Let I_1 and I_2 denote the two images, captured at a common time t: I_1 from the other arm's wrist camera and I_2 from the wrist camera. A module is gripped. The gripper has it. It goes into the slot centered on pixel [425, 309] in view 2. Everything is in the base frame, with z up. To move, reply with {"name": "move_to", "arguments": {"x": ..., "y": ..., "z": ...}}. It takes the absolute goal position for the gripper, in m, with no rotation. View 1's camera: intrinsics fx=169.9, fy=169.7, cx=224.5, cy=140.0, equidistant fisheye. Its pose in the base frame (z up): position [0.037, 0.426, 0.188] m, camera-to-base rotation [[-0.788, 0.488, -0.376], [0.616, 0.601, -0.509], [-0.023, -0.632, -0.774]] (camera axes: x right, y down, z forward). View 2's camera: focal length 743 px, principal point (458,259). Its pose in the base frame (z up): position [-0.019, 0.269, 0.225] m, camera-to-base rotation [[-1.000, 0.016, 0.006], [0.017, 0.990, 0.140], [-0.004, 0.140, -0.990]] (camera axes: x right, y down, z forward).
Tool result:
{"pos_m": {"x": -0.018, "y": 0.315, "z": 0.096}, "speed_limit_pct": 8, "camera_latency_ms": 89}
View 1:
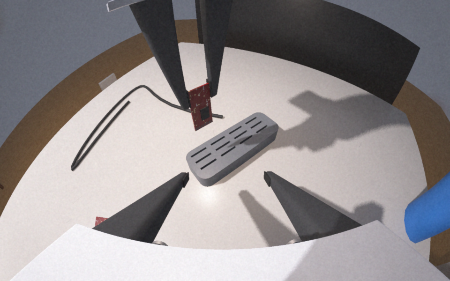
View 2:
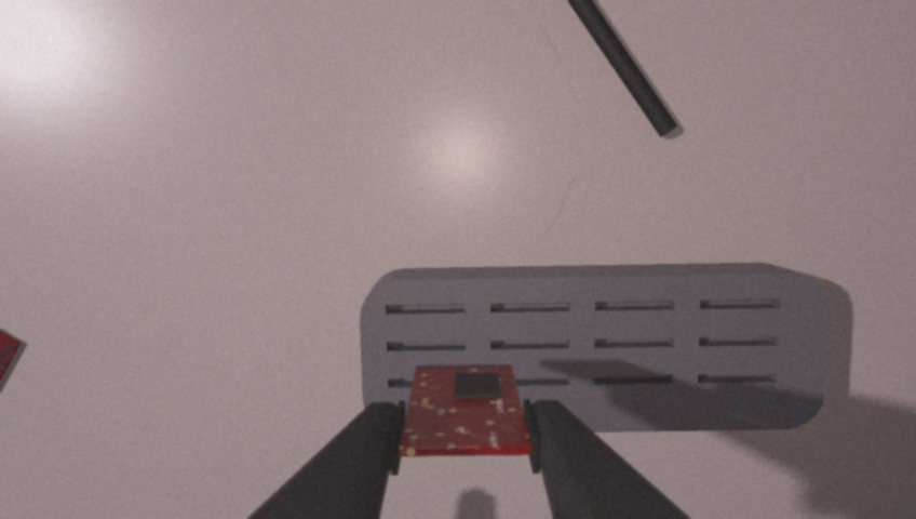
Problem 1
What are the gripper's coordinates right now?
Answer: {"x": -0.018, "y": 0.315, "z": 0.096}

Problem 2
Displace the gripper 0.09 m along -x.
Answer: {"name": "move_to", "arguments": {"x": -0.108, "y": 0.315, "z": 0.096}}

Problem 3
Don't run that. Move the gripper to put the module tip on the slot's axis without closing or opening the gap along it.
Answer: {"name": "move_to", "arguments": {"x": -0.007, "y": 0.310, "z": 0.096}}
